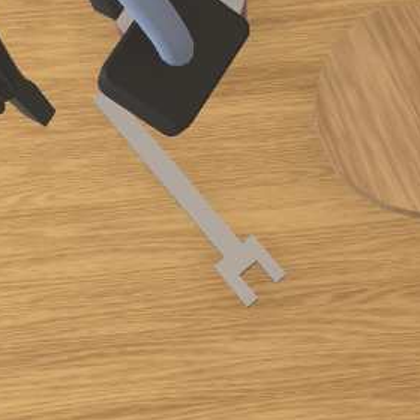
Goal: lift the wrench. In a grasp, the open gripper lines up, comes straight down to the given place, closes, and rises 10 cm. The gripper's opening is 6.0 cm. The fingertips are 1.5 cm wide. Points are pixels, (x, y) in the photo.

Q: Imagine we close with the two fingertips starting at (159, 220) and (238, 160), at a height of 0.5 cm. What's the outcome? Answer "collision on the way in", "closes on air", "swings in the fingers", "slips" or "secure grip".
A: secure grip
